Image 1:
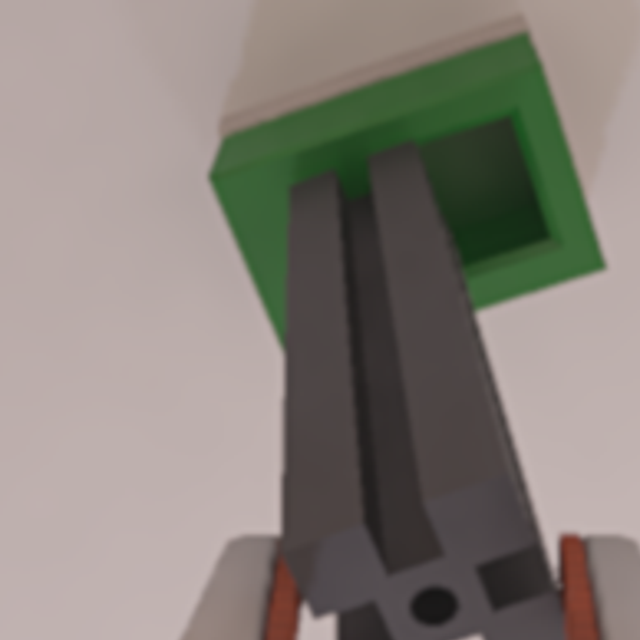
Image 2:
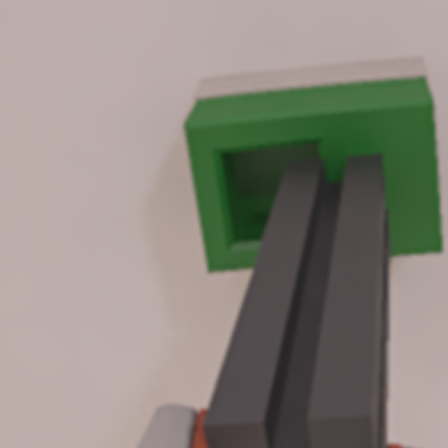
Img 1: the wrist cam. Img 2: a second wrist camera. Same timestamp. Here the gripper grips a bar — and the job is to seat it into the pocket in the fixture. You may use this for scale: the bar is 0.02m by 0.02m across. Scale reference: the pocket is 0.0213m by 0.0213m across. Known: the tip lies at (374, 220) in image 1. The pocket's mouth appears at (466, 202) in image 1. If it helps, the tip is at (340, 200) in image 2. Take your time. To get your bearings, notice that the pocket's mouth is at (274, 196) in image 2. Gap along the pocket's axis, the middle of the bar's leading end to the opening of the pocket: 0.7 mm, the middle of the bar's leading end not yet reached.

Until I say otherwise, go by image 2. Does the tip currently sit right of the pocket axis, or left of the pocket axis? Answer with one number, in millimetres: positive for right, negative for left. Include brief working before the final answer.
Tip at (340, 200), pocket at (274, 196)
Gap along the axis ≈ 0.7 mm
Pushed straight in, it lands at (340, 199)
Its miss has a component of 65.7 px right
Scale that way ≈ 4.63 px/mm
Offset = 65.7 / 4.63 = 14.2 mm
Final answer: 14.2
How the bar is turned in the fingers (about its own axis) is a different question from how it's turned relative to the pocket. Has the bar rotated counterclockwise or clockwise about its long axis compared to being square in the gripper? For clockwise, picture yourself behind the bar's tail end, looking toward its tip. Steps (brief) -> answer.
Across its tip, its midline runs from (294, 204) to (386, 197)
Square in the fingers, that would run from (295, 190) to (385, 212)
So it's rolled about 20° counterclockwise
Final answer: Counterclockwise
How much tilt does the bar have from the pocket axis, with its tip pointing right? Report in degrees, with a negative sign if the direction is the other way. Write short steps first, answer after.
Tip at (340, 200)
50 mm back along its center line: (325, 301)
If it were straight, that would be at (340, 301)
The difference has a component of 15.1 px left
At about 5.93 px/mm, that's 15.1 / 5.93 = 2.5 mm
Its tail end leans asin(2.5 / 50) = 3° that way, so its tip points right
Final answer: 3
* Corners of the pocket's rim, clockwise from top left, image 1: (377, 162), (511, 116), (553, 242), (423, 284)
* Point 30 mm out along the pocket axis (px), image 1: (480, 274)
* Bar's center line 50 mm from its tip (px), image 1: (395, 354)
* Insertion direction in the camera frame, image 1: [-0.04, -0.48, 0.87]
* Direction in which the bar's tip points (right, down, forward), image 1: [-0.09, -0.47, 0.88]
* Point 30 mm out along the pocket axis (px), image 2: (264, 249)
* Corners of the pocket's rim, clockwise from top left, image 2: (219, 155), (318, 144), (328, 237), (233, 245)
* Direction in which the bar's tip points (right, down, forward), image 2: [0.09, -0.50, 0.86]
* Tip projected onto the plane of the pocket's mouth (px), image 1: (374, 218)
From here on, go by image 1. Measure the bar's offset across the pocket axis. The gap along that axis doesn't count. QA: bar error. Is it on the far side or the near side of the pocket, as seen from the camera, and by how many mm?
Far side, 1.3 mm
